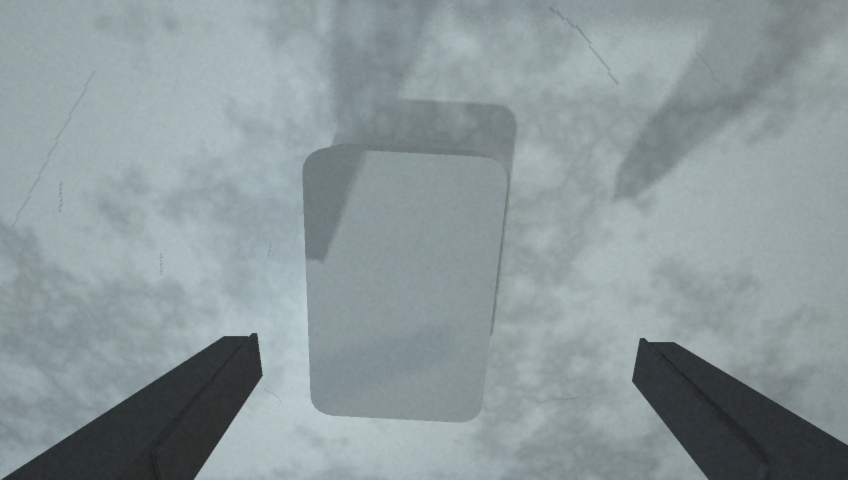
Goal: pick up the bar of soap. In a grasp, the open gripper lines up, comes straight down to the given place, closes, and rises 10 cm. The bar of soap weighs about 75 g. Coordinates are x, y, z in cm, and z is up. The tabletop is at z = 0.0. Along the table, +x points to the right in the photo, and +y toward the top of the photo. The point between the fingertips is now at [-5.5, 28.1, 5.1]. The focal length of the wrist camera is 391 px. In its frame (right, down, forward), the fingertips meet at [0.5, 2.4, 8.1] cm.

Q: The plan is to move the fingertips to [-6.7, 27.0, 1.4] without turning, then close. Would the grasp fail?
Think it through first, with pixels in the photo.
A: Open fingertips: [274, 318] and [526, 321]
Their height above the table: 1.4 cm
Way in: clear.
The fingers overlap it by 1.0 cm from their tips.
Width at the pads: 5.1 cm
Once gripped, the pads press on it head-on.
Weight: about 75 g
Center of mass: [402, 283], 1.1 cm horizontally from the middle of where it's gripped
The pads can hold that.
Answer: No.

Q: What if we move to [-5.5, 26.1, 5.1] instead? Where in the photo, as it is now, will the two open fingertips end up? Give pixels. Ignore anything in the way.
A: [271, 434] and [620, 440]

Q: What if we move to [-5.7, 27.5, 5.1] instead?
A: [252, 378] and [618, 384]

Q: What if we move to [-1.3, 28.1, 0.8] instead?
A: [452, 276] and [702, 279]

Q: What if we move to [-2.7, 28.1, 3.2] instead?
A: [400, 313] and [709, 317]

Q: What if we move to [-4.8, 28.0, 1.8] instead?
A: [329, 291] and [598, 295]
